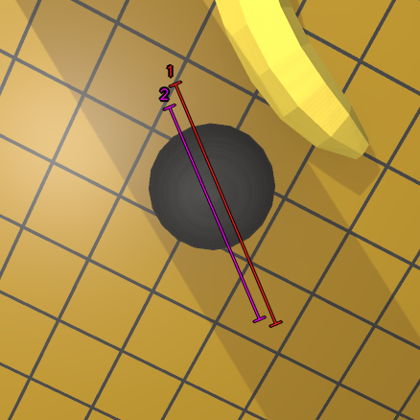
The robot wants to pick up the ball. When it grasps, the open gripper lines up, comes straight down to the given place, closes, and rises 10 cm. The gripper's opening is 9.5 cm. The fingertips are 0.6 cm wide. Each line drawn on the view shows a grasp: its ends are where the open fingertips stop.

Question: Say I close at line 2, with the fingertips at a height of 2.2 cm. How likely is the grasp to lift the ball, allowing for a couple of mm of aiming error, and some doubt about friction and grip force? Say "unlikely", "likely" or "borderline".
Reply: likely
